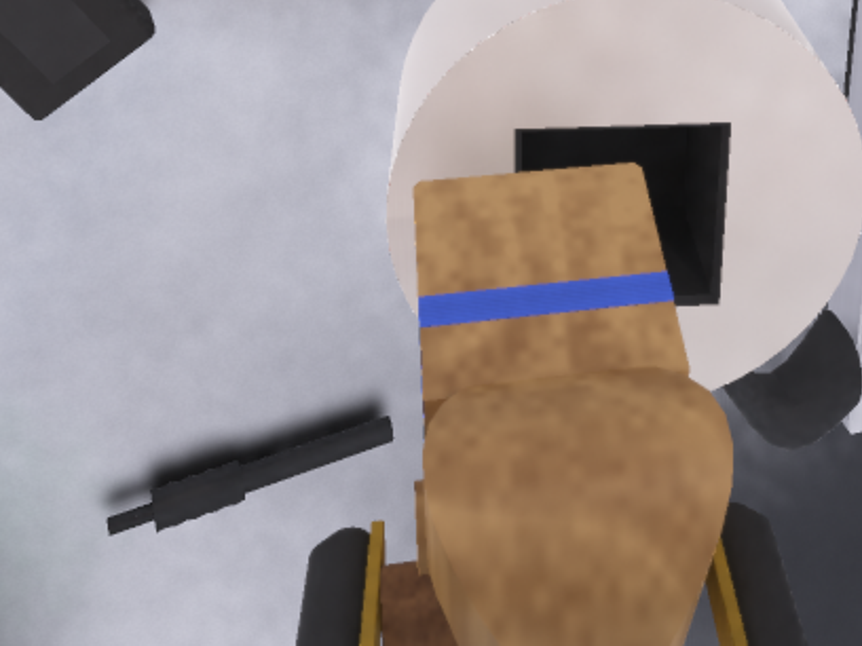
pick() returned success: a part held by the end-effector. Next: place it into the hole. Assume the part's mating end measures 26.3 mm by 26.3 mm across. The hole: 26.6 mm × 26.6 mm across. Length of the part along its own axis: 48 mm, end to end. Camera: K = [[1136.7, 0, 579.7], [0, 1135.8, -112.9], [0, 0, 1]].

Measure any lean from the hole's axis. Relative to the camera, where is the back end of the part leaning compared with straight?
Away from the camera
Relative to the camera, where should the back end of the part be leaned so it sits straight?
Toward the camera
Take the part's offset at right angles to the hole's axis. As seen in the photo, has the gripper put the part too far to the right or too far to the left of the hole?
It has put it too far to the left.
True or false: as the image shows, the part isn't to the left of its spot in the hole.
False
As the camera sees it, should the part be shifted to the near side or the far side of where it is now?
the far side
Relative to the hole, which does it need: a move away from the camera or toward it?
away
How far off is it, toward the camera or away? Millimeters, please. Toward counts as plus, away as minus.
+8.4 mm
